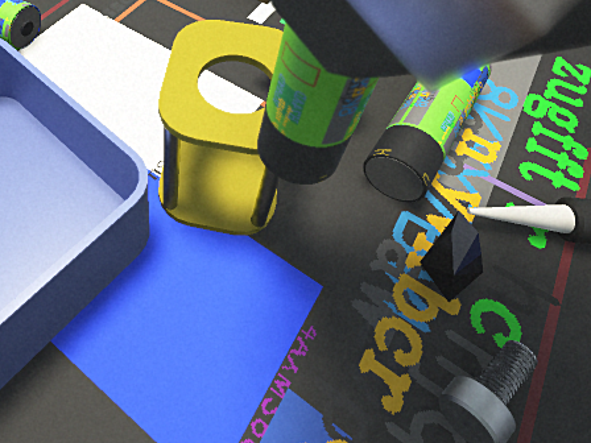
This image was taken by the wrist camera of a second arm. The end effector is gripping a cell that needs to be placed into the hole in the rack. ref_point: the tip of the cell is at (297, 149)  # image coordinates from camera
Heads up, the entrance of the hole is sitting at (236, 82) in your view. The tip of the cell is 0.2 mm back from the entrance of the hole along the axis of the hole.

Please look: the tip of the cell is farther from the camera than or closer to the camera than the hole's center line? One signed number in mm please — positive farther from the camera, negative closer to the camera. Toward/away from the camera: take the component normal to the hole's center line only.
-18.2
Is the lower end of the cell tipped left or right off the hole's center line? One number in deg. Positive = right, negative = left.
0
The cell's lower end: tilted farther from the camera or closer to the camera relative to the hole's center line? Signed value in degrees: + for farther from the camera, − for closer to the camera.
0
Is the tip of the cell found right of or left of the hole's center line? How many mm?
Right, 20.1 mm
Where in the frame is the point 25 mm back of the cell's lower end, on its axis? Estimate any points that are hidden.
(319, 86)
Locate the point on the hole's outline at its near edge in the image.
(227, 111)
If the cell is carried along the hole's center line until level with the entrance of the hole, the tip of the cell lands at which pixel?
(297, 150)
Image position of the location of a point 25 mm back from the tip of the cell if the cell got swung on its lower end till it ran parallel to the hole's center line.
(319, 86)
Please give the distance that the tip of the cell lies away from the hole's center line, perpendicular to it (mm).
27.1 mm
